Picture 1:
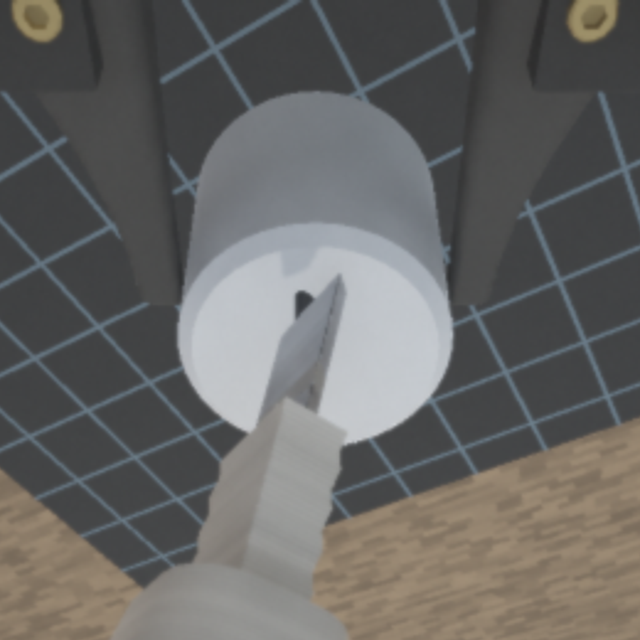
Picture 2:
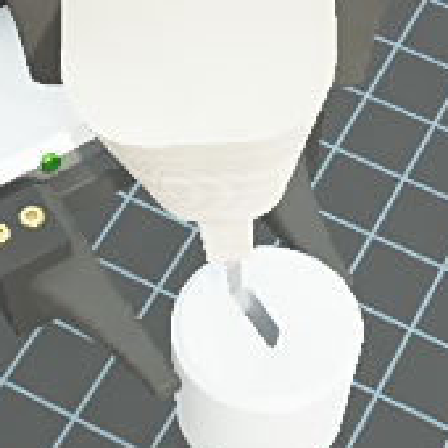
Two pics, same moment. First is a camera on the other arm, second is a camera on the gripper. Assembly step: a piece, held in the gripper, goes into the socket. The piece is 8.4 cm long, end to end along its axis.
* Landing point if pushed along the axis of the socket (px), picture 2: (235, 278)

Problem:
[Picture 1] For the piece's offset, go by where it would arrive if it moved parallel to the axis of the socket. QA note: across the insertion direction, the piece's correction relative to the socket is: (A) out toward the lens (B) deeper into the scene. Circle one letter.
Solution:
B

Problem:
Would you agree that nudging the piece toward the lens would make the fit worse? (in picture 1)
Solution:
Yes
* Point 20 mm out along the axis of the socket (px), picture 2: (261, 257)

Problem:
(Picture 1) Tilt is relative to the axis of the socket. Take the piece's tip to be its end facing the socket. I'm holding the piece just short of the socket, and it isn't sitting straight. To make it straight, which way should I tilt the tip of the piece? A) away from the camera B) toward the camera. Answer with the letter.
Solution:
A

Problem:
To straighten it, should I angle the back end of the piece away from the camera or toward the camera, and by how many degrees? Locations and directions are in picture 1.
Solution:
Toward the camera, 8 degrees
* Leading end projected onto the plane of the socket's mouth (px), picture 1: (317, 283)
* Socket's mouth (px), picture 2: (256, 313)
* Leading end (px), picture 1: (317, 309)

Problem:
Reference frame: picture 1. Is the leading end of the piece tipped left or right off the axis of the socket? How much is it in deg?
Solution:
11° right

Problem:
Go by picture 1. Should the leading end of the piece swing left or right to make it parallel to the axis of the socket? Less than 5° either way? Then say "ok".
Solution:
Left

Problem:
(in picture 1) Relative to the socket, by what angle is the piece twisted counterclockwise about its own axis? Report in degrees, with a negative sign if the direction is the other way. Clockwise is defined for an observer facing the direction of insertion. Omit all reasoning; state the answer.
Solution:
-31

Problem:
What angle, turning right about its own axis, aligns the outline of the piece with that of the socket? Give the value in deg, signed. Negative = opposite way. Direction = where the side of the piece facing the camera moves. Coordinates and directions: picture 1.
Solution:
-31
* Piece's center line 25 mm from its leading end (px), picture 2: (228, 211)
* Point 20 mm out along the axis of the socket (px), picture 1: (309, 442)
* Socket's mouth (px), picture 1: (309, 341)
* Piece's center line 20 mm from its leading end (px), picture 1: (285, 432)
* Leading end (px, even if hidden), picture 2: (236, 262)
